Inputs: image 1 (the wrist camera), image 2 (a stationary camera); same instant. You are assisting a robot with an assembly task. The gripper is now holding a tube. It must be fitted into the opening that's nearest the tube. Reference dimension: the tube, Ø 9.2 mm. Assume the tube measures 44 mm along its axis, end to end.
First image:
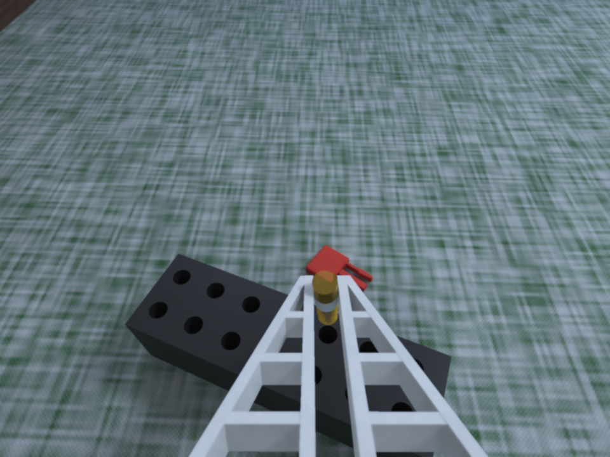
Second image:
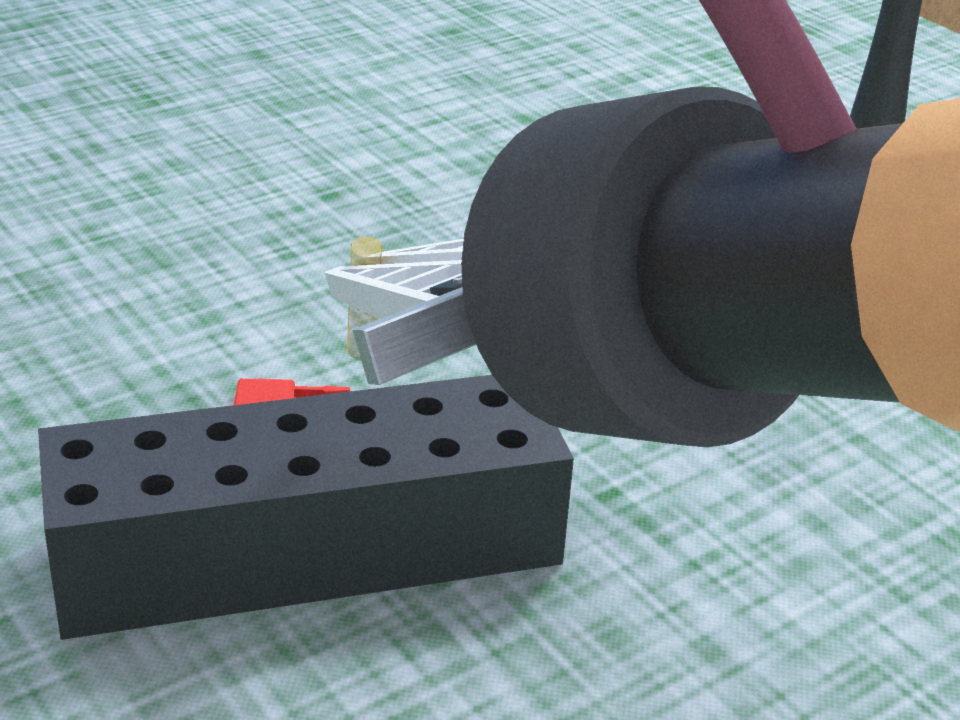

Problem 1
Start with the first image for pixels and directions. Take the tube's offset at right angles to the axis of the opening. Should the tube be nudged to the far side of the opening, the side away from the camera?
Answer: Yes
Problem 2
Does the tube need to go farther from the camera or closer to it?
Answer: Farther from the camera, by 2.6 mm.
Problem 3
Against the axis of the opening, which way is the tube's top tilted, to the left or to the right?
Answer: left
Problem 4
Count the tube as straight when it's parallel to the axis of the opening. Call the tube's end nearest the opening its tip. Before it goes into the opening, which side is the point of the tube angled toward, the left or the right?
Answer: It's angled toward the right.
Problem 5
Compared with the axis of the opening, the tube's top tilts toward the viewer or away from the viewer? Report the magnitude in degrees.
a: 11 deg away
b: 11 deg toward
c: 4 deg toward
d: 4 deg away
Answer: b
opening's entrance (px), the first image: (327, 334)
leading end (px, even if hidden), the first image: (327, 315)
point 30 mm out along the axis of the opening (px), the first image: (331, 307)
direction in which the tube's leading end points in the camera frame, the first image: [0.08, 0.47, 0.88]
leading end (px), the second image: (361, 350)
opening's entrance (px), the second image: (360, 414)
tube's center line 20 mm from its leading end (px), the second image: (363, 304)
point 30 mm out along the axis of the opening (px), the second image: (360, 338)
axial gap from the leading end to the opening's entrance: 27.2 mm
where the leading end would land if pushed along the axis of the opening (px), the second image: (361, 419)
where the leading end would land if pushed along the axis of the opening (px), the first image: (325, 339)
